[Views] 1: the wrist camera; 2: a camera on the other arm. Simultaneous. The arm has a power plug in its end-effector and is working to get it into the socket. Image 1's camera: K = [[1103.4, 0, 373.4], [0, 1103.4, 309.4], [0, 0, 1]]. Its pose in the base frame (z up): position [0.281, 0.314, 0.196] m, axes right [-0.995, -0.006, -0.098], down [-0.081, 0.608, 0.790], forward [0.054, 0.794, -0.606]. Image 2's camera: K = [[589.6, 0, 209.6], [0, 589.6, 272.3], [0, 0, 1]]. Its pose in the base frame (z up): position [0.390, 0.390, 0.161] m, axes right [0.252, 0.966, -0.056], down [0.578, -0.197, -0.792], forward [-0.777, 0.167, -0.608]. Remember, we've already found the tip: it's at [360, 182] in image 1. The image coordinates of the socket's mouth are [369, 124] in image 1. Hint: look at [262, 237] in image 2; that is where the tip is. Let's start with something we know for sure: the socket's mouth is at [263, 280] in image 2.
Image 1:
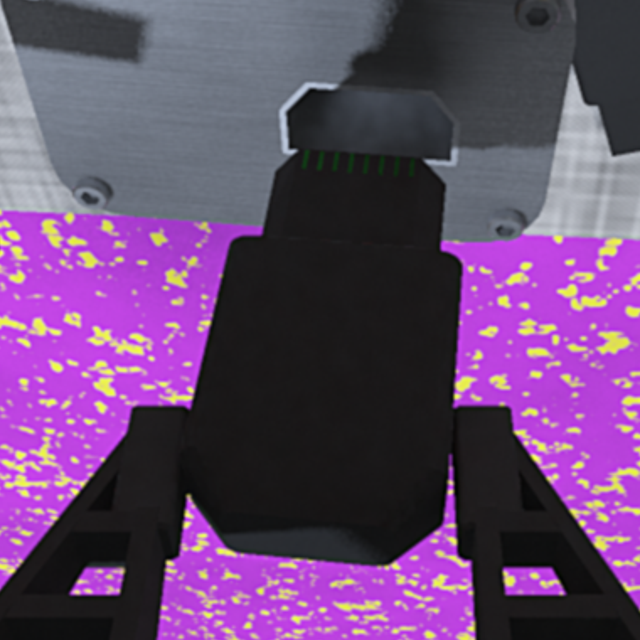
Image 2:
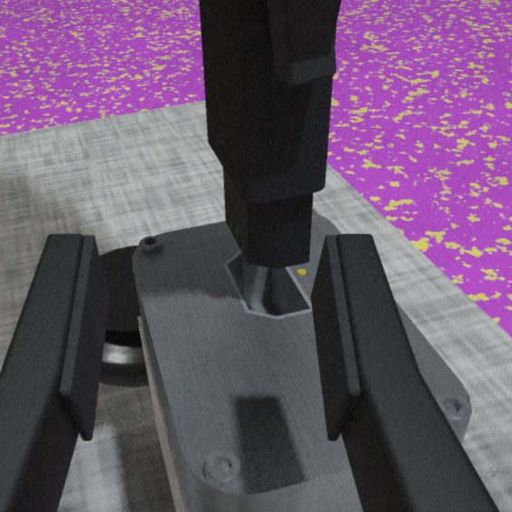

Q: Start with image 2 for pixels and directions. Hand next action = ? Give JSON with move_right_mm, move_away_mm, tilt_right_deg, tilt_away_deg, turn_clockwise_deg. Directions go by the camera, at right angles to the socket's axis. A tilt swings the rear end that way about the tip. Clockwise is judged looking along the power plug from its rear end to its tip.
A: {"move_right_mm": 0.3, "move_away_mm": 0.1, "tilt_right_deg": 0, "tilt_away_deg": 0, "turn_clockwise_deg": 0}
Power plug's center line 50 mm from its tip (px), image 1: [311, 511]
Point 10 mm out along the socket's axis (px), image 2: [263, 244]
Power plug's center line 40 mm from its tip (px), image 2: [261, 42]
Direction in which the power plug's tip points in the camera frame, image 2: [0.06, 0.79, 0.61]
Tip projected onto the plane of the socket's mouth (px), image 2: [262, 281]
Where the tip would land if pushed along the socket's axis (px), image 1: [369, 122]
